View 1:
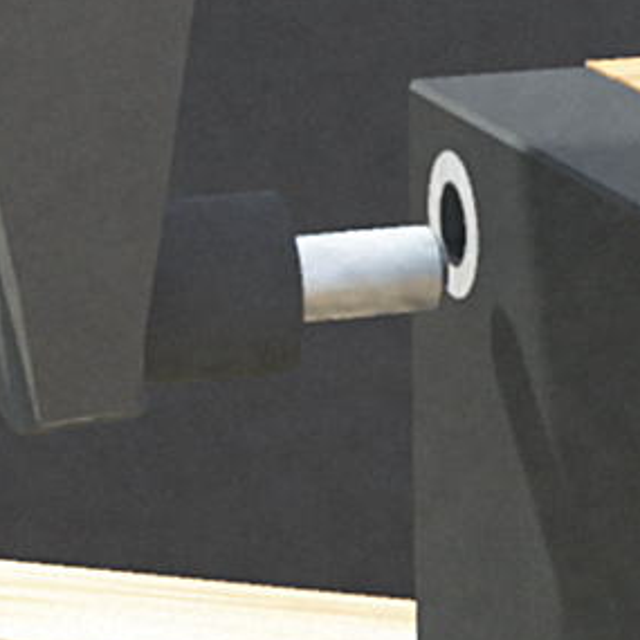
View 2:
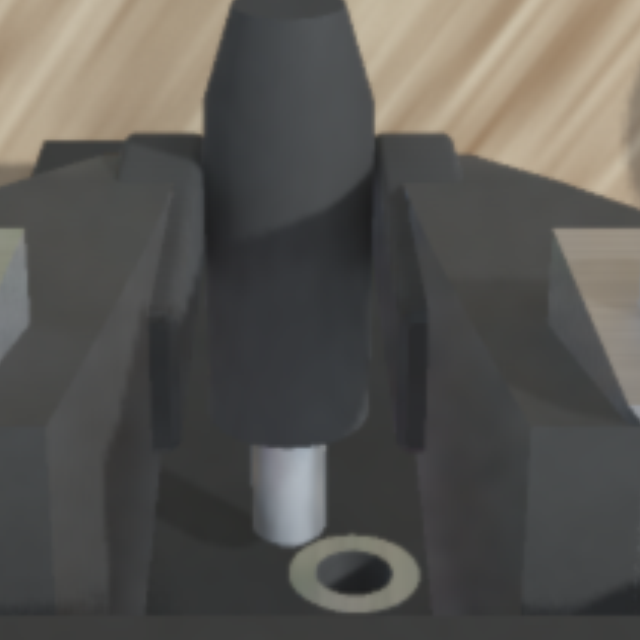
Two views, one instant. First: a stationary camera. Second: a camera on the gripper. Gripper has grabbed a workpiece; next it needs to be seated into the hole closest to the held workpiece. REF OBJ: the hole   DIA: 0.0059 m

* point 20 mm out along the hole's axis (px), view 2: (358, 340)
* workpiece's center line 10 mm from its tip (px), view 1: (293, 279)
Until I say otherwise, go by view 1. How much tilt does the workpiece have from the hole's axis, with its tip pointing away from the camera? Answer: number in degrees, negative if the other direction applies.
0
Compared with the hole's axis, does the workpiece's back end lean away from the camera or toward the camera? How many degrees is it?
0°
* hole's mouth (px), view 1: (453, 224)
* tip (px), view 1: (439, 266)
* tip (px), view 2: (288, 532)
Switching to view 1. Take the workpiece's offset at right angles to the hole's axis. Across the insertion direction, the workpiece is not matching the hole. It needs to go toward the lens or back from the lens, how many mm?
Back from the lens, 4.5 mm.
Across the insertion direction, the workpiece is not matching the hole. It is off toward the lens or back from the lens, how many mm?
Toward the lens, 4.5 mm.
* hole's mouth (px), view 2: (354, 573)
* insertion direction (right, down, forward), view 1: [0.96, -0.07, 0.27]
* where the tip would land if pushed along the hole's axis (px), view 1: (478, 263)
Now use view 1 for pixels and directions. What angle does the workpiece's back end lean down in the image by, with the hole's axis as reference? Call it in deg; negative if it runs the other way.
0
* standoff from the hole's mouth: 2.7 mm
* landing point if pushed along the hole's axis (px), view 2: (288, 561)
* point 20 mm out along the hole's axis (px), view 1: (164, 249)
